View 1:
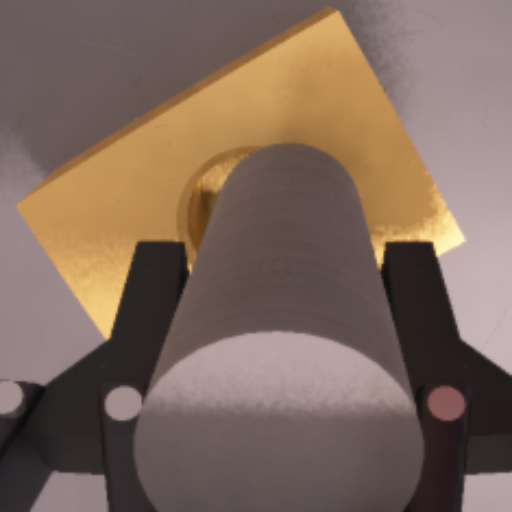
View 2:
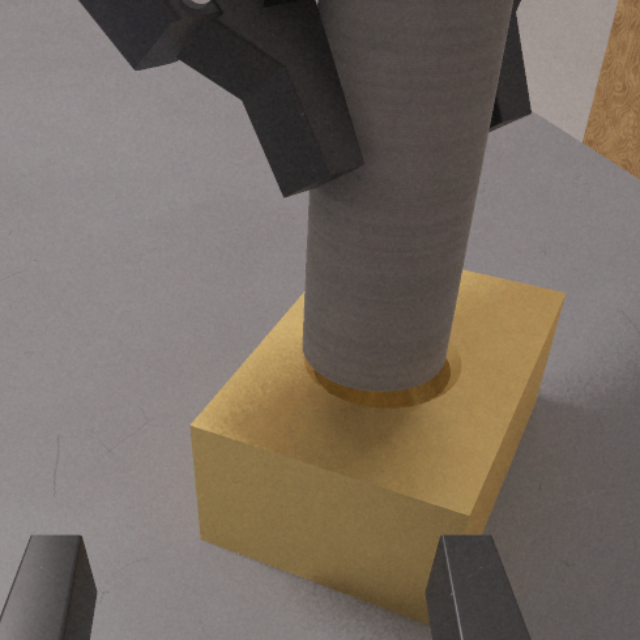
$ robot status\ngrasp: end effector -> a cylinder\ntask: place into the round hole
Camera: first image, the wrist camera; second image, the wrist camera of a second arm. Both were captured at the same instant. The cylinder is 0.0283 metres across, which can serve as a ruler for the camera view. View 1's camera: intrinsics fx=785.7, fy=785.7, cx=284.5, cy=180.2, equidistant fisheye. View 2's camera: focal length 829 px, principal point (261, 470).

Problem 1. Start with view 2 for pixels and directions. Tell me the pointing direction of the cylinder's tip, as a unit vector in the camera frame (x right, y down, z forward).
[0.00, 0.73, 0.68]

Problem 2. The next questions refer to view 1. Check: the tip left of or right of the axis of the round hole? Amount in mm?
right, 7 mm

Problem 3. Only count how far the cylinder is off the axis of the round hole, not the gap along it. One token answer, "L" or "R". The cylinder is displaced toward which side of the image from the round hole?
R

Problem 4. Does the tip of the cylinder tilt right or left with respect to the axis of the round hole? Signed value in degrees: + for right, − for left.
1

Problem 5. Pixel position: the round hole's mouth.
(255, 224)

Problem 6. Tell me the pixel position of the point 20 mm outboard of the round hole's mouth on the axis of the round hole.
(251, 256)

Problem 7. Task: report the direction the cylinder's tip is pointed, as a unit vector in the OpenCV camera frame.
[0.02, -0.25, 0.97]

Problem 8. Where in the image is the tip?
(289, 213)

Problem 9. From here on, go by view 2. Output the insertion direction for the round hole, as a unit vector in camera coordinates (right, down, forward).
[0.01, 0.73, 0.69]

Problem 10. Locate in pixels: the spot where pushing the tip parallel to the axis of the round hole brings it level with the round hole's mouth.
(370, 381)

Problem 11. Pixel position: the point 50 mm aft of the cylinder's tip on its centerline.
(404, 82)

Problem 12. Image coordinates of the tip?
(373, 347)

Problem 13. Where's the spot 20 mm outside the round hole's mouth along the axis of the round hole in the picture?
(391, 274)

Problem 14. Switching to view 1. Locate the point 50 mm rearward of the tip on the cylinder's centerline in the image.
(284, 319)

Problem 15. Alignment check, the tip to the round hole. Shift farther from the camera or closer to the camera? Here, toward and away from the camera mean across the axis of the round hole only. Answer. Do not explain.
farther

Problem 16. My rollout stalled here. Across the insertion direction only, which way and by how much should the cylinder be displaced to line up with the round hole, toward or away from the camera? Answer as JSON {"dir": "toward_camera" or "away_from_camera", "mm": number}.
{"dir": "away_from_camera", "mm": 5}

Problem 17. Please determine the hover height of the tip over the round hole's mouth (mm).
8 mm

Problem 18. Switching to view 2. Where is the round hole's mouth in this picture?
(382, 358)

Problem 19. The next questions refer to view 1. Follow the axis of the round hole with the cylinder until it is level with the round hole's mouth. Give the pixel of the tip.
(289, 201)

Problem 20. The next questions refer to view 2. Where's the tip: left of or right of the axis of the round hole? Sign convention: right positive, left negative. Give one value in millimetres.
-2

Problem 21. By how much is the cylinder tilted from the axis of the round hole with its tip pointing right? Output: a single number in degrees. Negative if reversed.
-1
